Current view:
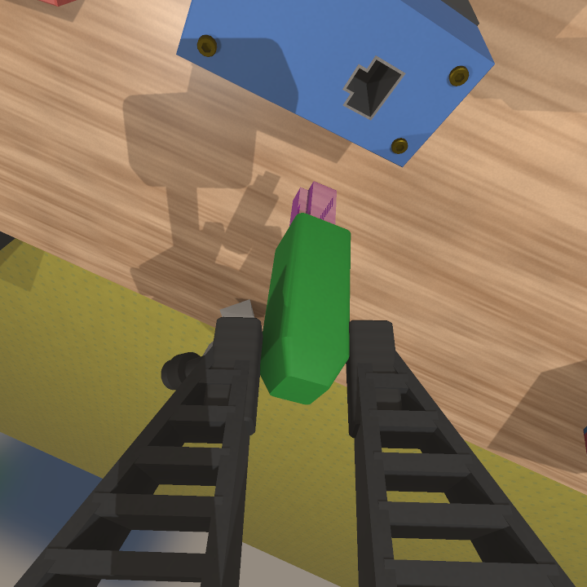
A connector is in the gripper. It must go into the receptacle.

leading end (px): (315, 200)
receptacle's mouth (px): (373, 89)
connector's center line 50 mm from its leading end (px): (300, 370)
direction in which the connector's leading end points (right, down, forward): [0.08, -0.79, 0.60]
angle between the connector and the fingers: 4°
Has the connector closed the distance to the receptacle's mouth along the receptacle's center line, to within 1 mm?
no
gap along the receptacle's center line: 10.3 mm
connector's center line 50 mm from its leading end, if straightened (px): (314, 374)
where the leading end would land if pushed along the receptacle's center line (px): (315, 175)
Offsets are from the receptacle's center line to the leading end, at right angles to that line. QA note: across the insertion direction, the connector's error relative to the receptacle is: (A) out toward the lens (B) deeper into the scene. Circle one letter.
B
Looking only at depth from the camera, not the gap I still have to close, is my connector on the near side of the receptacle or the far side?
It's on the far side.
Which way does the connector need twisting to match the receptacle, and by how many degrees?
Clockwise, 4°
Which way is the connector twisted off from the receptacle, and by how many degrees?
Counterclockwise, 4°
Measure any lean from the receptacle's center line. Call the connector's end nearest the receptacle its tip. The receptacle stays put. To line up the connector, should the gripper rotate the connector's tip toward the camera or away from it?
Rotate the tip 2° toward the camera.
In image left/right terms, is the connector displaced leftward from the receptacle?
Yes
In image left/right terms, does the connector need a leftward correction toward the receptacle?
No
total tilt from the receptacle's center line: 4°
